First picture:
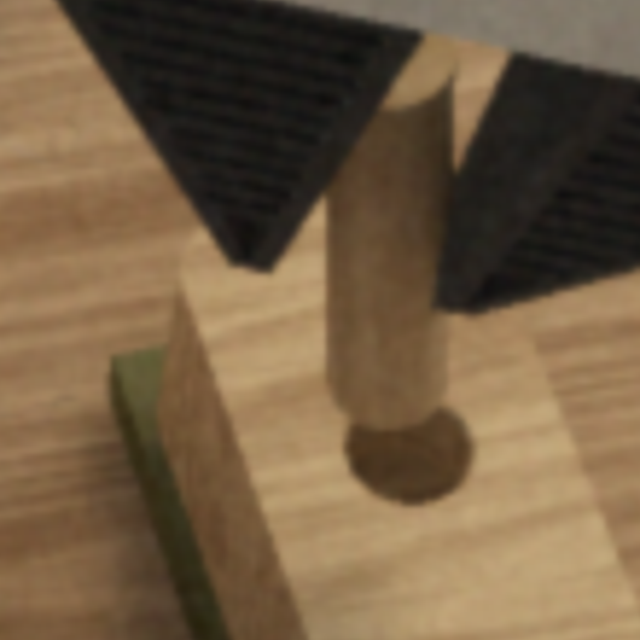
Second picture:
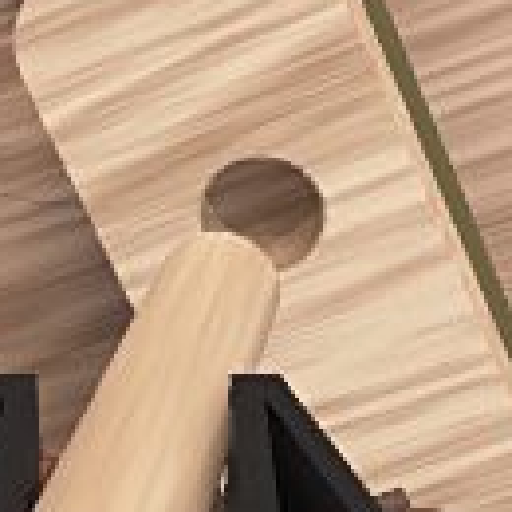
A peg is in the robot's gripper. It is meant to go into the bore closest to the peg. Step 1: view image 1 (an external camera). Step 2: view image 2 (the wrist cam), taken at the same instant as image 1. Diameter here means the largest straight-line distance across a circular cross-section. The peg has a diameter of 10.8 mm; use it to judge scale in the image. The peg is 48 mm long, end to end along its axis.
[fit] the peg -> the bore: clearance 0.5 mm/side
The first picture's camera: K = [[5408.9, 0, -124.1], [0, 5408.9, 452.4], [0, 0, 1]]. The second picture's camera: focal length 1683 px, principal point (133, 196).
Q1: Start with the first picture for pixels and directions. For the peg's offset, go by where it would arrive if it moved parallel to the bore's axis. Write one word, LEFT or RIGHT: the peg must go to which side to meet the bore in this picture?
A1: RIGHT
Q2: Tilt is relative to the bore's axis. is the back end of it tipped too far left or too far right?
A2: left
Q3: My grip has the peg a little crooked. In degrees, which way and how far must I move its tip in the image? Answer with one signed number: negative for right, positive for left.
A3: 7°
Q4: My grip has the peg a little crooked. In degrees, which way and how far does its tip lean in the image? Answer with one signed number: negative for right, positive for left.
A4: -7°
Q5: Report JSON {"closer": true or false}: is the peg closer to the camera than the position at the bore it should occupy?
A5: {"closer": true}
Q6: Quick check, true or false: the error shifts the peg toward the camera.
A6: True
